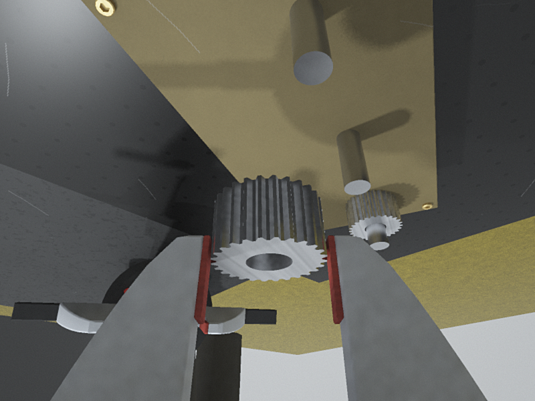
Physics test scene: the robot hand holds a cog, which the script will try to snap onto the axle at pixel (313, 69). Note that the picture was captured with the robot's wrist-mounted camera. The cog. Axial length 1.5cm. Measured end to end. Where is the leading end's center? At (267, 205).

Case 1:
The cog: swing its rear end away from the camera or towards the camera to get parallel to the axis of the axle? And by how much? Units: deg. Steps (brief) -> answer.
If it were straight, the cog would be seen about 58° from end-on
It's seen about 59° from end-on
Its rear end leans 59 - 58 = 1° away from the camera, so its leading end points towards the camera
Final answer: Towards, 1°
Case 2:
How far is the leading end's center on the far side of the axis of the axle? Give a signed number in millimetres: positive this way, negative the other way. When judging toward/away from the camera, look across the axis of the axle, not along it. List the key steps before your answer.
Leading end at (267, 205), axle at (313, 69)
Gap along the axis ≈ 26.5 mm
Pushed straight on, it lands at (267, 130)
Its miss has a component of 56.7 px away from the camera
Scale that way ≈ 2.89 px/mm
Offset = 56.7 / 2.89 = 19.6 mm
Final answer: 19.6
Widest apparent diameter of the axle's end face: 40 px
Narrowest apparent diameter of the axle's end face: 33 px
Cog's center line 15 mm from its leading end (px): (269, 261)
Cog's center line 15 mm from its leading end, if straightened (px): (268, 261)
